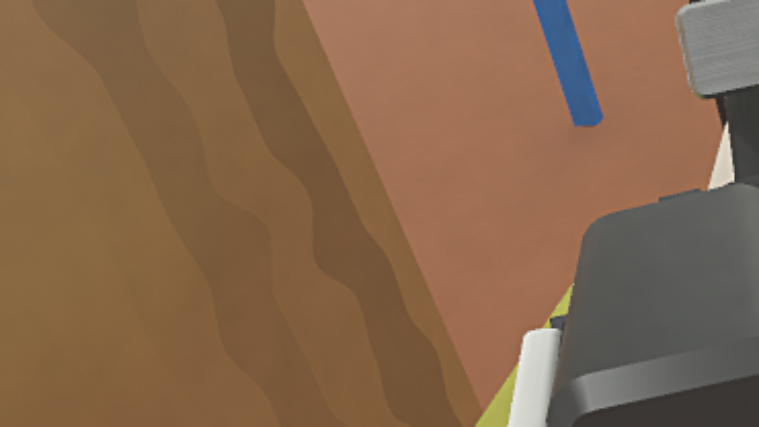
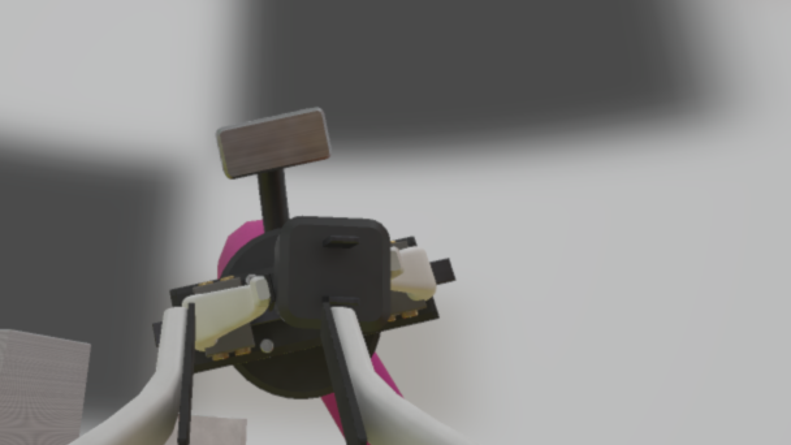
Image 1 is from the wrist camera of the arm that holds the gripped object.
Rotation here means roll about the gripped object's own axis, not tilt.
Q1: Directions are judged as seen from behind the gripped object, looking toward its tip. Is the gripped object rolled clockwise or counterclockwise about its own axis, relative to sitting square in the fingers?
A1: Counterclockwise

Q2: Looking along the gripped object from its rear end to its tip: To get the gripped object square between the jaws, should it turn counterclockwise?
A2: No

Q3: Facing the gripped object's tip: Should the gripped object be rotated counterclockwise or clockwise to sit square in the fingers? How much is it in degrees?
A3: 15° counterclockwise
